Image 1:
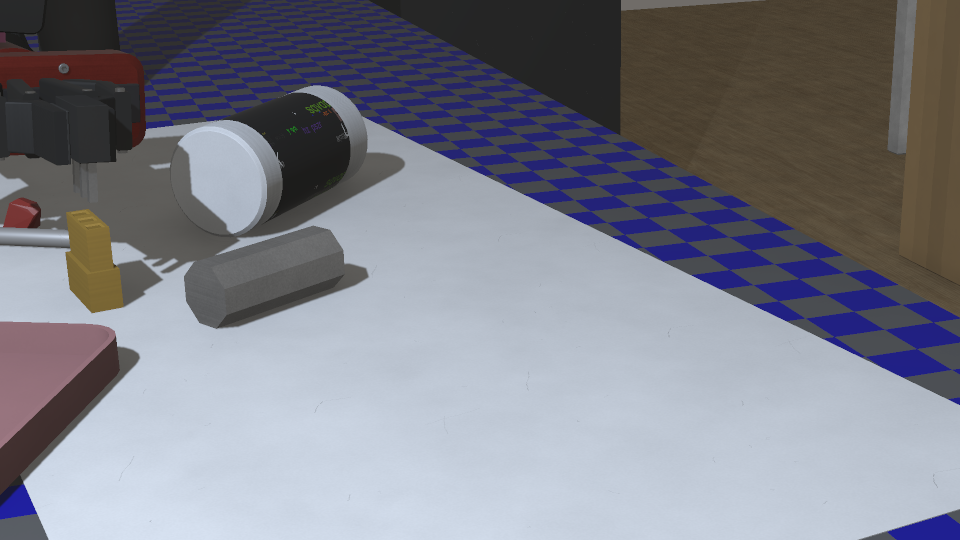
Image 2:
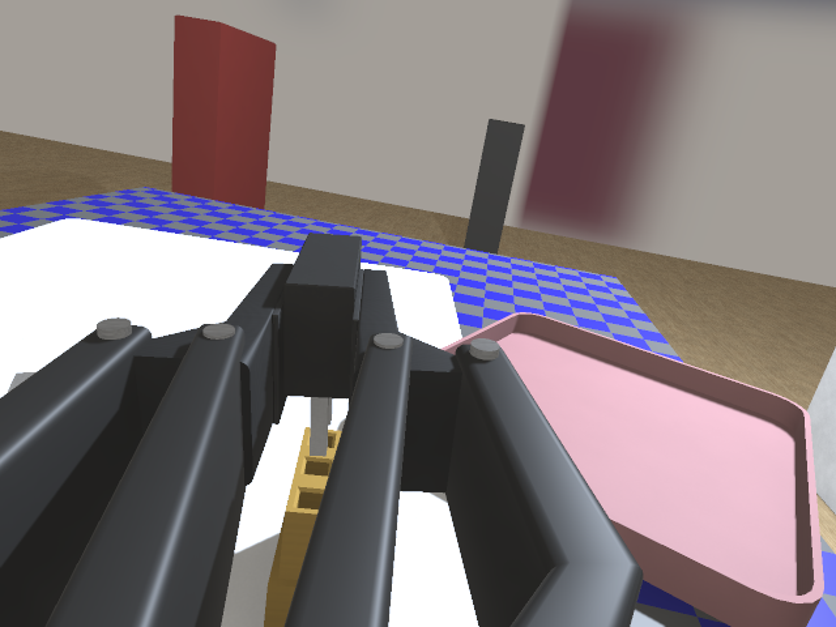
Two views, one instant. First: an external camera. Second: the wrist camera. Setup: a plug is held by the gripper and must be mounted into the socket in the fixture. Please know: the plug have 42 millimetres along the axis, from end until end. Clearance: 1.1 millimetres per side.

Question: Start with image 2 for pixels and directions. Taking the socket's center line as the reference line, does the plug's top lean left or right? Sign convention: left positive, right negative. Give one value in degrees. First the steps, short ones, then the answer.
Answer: Leading end at (323, 420)
30 mm back along its center line: (327, 306)
If it were straight, that would be at (338, 305)
The difference has a component of 10.7 px left
At about 4.51 px/mm, that's 10.7 / 4.51 = 2.4 mm
Its top leans asin(2.4 / 30) = 5° that way, so its leading end points right
=> 5
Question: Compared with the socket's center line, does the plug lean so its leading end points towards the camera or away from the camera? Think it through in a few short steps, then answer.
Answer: Leading end at (323, 420)
30 mm back along its center line: (327, 306)
If it were straight, that would be at (338, 305)
The difference has a component of 2.1 px towards the camera
At about 1.51 px/mm, that's 2.1 / 1.51 = 1.4 mm
Its top leans asin(1.4 / 30) = 3° that way, so its leading end points away from the camera
=> away
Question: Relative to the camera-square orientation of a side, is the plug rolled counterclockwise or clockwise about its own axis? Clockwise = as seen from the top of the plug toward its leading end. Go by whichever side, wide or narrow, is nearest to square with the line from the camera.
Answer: clockwise
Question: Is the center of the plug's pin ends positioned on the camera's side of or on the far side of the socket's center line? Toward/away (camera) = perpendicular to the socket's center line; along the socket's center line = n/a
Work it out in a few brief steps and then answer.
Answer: Image 2: leading end at (323, 420), socket at (317, 466)
Image 1: leading end at (85, 196), socket at (87, 219)
Let g be the gap along the axis, d the offset away from image 2's camera, and s the offset to the right in image 2
s ≈ 0.3 mm
In image 2 it looks 10.8 mm out along the axis: 0.81 g + 0.58 d = 10.8
In image 1 it looks 9.8 mm out along the axis: 0.96 g - 0.26 d - 0.07 s = 9.8
Solving: g = 11.1 mm, d = 3.1 mm
=> far side
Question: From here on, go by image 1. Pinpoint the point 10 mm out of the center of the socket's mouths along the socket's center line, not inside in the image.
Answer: (84, 197)
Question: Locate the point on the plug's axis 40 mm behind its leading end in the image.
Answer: (81, 104)
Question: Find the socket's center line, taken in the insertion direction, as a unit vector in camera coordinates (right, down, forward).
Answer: [0.02, 0.95, 0.32]
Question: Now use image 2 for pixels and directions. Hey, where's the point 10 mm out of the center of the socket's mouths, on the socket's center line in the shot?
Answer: (321, 431)
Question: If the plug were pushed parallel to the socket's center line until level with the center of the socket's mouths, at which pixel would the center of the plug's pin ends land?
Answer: (319, 458)
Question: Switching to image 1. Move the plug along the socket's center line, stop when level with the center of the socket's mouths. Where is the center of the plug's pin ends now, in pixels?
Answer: (88, 221)
